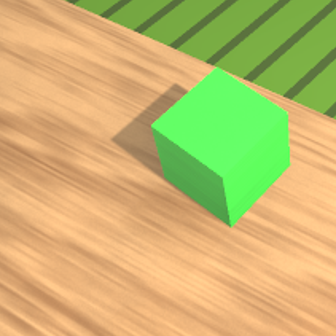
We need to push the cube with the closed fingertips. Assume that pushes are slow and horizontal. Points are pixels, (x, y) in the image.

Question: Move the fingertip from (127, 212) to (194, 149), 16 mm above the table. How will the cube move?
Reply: It slides, and turns clockwise by about 30° (seen from above).
